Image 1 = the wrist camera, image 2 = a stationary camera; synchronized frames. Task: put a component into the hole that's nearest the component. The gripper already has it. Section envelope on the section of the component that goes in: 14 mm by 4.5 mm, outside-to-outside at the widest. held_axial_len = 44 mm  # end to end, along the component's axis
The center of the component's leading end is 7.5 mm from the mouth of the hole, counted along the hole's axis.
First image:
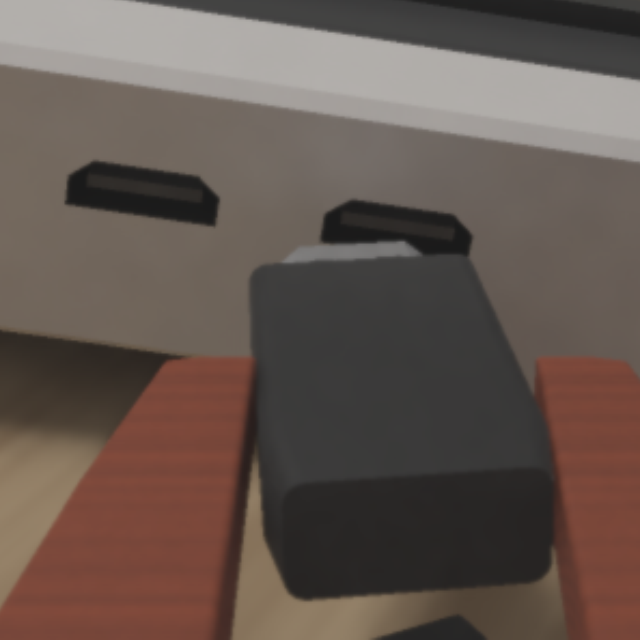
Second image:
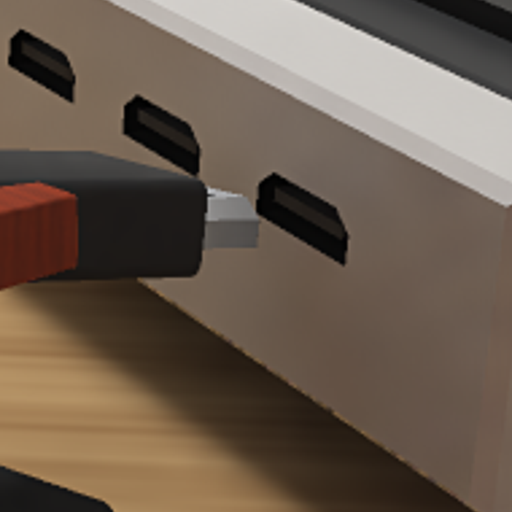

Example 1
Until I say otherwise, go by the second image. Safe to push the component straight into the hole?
No. Tilt the component's rear end 6.1° down in the image and 8.6° farther from the camera, pivoting on its tip. Roll it 9.6° clockwise, as seen from its rear end. Move the component 1.7 mm down in the image and 4.1 mm closer to the camera. Then slide it straight in.
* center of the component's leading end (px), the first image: x=352, y=266
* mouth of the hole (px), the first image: x=398, y=230
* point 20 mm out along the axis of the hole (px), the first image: x=401, y=348
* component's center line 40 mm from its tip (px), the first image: x=411, y=503
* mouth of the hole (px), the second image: x=301, y=214
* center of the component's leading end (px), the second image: x=212, y=211
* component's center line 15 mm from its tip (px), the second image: x=93, y=212
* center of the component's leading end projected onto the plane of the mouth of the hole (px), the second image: x=275, y=201
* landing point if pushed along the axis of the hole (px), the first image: x=353, y=225
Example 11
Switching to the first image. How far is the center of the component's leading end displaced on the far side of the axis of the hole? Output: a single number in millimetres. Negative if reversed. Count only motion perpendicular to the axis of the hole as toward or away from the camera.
-0.5
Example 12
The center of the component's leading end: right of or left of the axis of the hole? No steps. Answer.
left
